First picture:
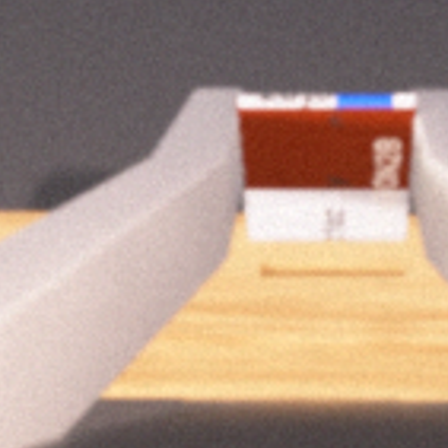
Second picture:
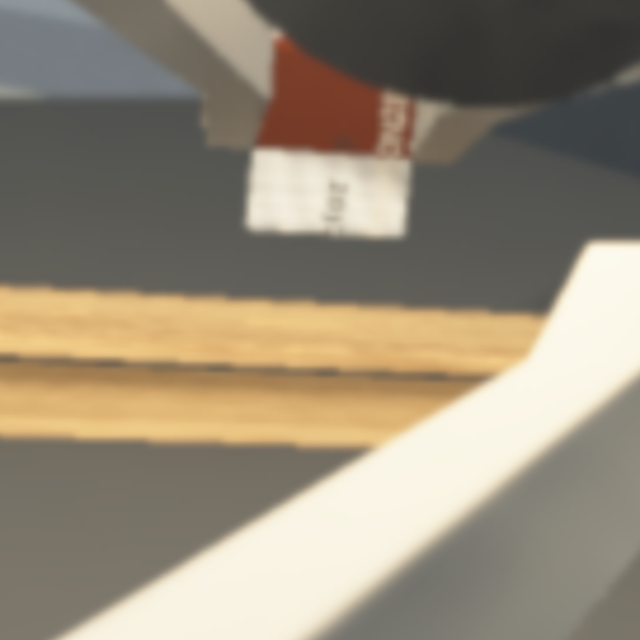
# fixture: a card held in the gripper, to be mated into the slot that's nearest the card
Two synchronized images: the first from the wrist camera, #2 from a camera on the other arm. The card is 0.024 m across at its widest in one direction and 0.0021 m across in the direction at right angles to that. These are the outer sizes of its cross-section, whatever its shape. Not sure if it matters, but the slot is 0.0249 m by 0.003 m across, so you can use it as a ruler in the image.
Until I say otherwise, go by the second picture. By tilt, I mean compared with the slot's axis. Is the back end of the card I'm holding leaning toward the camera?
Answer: Yes.
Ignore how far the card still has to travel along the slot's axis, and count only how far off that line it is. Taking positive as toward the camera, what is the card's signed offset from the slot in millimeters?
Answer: +9.0 mm
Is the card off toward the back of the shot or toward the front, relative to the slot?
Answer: Toward the front
